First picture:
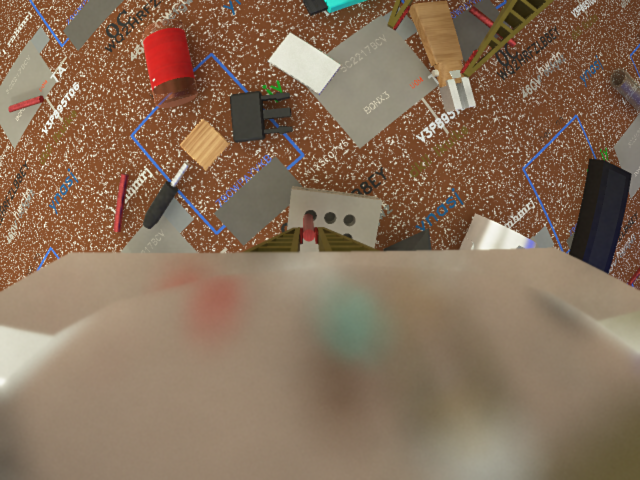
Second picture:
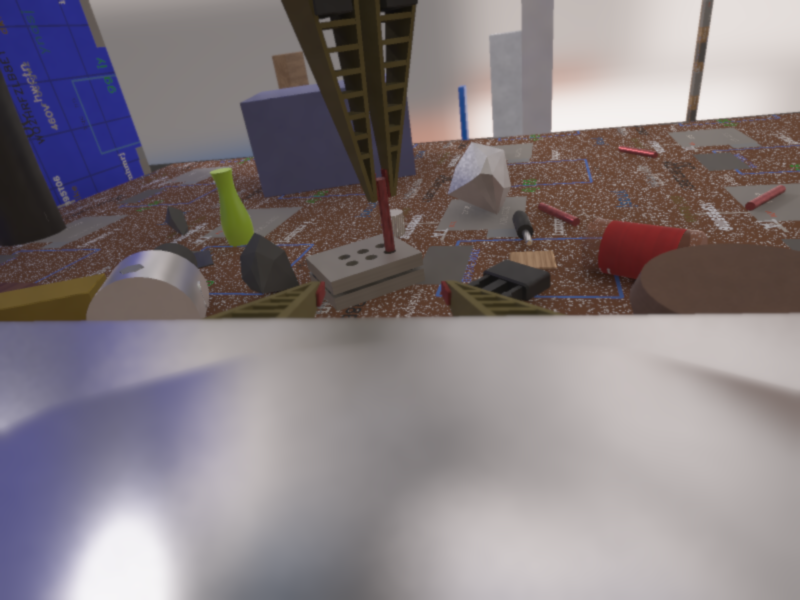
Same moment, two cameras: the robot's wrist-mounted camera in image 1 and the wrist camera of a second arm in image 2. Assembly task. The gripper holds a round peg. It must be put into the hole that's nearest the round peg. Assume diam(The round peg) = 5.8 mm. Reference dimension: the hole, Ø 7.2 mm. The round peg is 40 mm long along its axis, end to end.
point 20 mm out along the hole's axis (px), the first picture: [311, 223]
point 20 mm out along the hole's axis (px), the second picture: [384, 217]
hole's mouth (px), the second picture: [389, 251]
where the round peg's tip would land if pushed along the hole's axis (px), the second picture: [390, 249]
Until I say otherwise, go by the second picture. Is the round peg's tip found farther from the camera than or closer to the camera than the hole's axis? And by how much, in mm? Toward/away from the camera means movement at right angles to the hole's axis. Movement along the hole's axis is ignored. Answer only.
farther, 2.1 mm
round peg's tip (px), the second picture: [390, 249]
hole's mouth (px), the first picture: [310, 215]
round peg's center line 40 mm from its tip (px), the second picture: [380, 179]
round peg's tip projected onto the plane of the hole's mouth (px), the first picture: [308, 218]
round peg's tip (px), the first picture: [308, 218]
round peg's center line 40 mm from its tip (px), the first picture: [308, 235]
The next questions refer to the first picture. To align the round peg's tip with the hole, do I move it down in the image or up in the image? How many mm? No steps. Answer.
up, 1.5 mm
